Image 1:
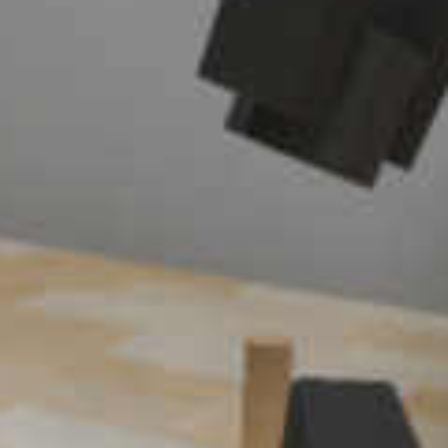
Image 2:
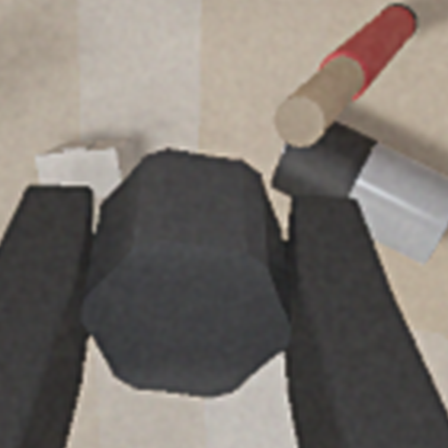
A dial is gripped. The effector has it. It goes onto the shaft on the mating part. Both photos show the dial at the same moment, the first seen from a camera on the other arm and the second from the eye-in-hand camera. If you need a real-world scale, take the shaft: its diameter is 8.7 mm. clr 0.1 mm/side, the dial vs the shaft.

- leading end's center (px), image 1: [297, 159]
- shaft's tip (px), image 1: [269, 338]
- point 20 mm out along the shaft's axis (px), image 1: [274, 226]
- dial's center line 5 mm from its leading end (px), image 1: [309, 129]
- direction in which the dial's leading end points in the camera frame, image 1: [-0.37, 0.89, 0.27]
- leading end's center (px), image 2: [190, 225]
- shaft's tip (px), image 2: [298, 121]
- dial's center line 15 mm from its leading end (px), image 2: [187, 290]
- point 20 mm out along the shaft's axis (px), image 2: [267, 153]
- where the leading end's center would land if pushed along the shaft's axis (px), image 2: [254, 160]
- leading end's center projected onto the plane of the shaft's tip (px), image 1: [287, 355]

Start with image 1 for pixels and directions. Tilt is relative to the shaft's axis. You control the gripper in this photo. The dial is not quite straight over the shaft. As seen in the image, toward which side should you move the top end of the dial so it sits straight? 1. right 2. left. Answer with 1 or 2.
2

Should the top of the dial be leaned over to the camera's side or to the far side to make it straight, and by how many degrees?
To the camera's side, 10 degrees.

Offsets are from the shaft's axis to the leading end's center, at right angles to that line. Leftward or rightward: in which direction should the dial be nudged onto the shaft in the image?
Leftward

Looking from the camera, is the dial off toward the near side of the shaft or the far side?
Near side

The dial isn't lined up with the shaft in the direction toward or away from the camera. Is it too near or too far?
Too near
